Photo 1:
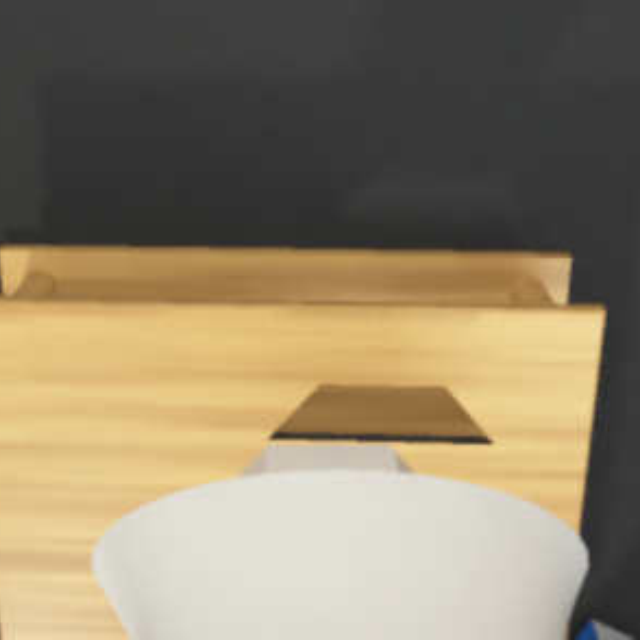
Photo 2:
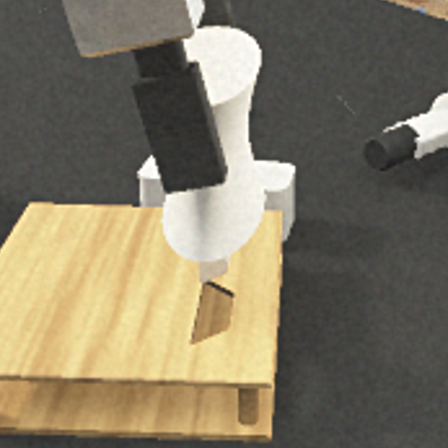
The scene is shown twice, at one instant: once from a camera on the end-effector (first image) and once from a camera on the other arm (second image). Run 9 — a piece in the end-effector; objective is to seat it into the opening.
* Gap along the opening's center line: 11.0 mm
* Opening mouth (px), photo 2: (214, 310)
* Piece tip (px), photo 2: (218, 256)

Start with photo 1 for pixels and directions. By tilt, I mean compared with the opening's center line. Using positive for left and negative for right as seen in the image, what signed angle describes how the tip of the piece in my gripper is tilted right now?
2°
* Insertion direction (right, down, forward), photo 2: [-0.03, 0.89, 0.46]
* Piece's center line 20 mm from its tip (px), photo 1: (342, 600)
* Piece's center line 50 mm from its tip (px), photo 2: (206, 68)
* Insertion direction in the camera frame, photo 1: [0.05, -0.29, 0.95]
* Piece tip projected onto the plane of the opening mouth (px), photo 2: (218, 293)
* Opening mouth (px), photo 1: (381, 414)
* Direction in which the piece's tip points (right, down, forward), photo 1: [0.01, -0.33, 0.94]

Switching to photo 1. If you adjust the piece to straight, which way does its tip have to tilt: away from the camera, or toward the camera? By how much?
Away from the camera, 2 degrees
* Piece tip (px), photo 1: (328, 465)
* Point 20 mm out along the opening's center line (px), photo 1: (398, 521)

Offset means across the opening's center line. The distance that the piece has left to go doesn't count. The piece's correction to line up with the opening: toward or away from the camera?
Away

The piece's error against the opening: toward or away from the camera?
Toward
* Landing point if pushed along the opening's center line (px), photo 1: (325, 411)
